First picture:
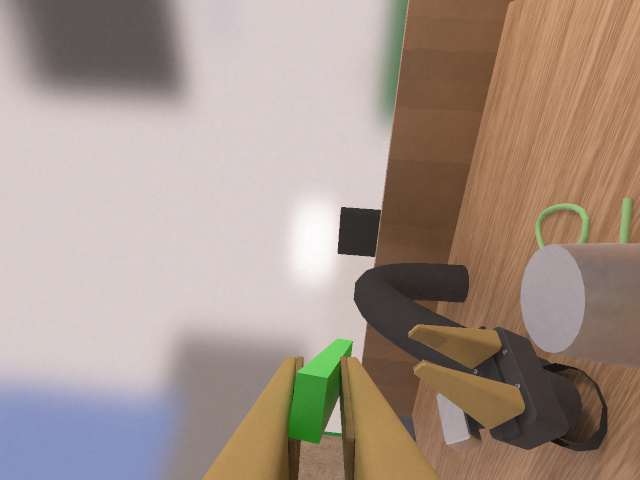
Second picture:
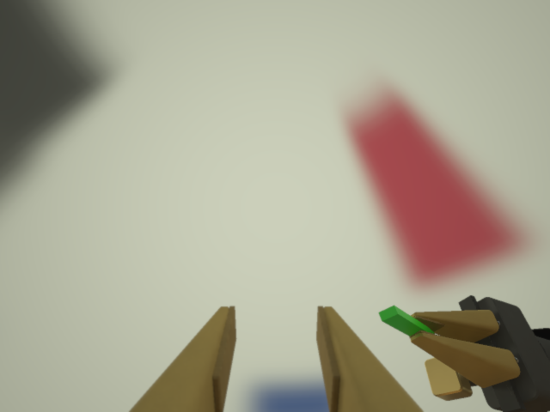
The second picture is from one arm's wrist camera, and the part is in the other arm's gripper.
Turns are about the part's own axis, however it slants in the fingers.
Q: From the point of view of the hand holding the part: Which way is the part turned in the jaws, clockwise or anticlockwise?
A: Clockwise
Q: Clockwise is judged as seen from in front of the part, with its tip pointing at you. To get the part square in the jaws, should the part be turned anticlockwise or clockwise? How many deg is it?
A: 8.1° clockwise
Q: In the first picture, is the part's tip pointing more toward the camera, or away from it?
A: Away
